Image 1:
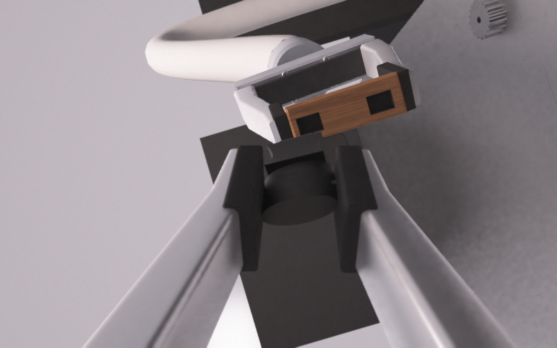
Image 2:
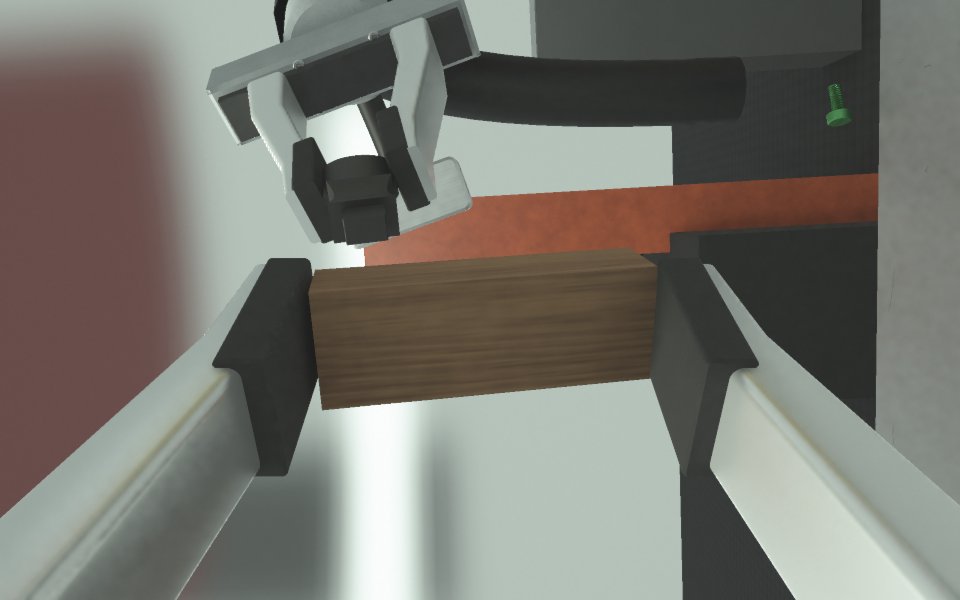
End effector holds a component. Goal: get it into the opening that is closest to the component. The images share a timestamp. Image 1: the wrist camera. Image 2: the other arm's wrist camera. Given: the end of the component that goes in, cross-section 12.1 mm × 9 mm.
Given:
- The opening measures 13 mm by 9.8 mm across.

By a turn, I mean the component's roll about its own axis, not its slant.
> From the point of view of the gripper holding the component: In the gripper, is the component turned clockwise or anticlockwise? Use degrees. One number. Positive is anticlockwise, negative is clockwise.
16
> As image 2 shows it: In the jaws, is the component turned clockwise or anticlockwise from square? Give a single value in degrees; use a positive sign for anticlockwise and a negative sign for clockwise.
-16
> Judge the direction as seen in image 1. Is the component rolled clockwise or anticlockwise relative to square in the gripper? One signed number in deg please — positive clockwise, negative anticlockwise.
-16
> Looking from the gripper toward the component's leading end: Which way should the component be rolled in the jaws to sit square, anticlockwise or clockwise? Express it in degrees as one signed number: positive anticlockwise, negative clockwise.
-16
